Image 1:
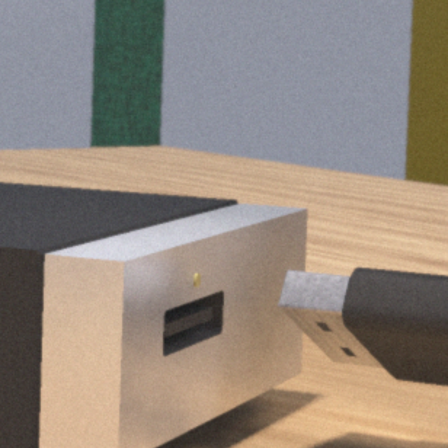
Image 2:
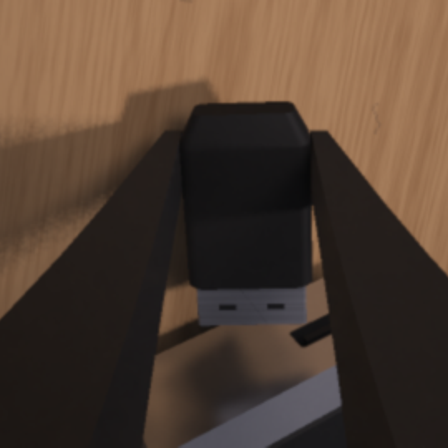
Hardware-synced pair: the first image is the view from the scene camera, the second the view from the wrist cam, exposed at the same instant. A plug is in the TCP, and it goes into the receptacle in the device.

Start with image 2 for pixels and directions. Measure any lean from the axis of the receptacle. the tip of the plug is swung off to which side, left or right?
left
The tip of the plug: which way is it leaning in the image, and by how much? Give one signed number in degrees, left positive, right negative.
6°
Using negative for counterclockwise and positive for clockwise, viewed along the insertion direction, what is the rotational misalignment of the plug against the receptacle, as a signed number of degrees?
+28°
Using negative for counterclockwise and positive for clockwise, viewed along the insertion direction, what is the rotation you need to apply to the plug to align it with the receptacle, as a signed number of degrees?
-28°
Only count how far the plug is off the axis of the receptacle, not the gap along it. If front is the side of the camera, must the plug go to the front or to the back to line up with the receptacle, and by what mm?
To the back, 7.8 mm.
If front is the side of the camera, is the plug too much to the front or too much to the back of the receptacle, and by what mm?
Too much to the front, 7.8 mm.
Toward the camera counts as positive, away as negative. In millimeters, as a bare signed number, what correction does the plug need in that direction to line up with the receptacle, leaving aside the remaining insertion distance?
-7.8
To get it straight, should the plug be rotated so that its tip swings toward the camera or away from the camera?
Away from the camera
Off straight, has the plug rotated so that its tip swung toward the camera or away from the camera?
Toward the camera
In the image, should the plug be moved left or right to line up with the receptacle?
Right
